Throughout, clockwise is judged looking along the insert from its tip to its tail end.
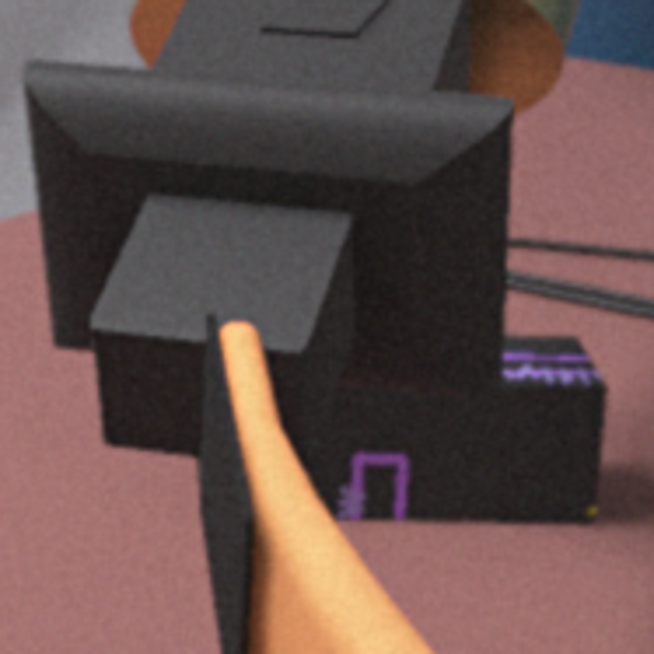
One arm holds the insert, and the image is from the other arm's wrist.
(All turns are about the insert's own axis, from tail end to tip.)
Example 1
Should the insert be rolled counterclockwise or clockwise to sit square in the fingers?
Counterclockwise

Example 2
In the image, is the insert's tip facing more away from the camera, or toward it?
Toward
